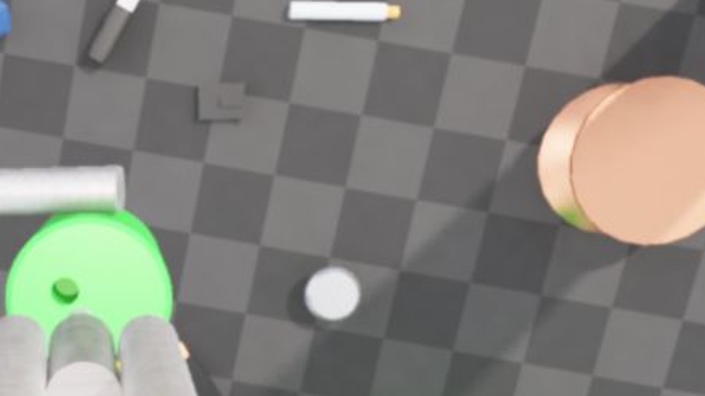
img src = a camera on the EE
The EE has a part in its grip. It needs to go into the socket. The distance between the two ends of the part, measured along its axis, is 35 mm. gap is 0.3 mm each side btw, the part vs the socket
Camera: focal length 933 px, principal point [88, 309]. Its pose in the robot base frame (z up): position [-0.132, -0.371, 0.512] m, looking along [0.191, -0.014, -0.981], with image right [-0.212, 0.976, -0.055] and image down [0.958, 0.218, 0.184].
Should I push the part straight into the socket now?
No. Swing the part's back end 2.9 degrees left and 7.9 degrees toward the top of the picture, pivoting on its tip. Move the part 4 mm left and 2 mm toward the top of the picture. Then push it straight in.

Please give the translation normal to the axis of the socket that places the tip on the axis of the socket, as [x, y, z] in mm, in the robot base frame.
[-0.7, -4.3, 0.1]

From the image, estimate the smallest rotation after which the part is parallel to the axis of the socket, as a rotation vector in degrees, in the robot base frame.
[5, -7, 0]

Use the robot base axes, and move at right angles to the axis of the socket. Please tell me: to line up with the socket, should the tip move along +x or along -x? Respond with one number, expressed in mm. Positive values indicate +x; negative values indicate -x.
-1
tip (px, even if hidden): [80, 319]
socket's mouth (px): [64, 291]
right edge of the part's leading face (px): [93, 319]
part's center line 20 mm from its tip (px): [82, 360]
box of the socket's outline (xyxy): [50, 277, 79, 305]
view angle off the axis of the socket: 9.7 degrees
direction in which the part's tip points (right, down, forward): [-0.02, -0.31, 0.95]
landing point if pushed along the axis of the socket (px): [85, 299]
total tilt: 8.4 degrees
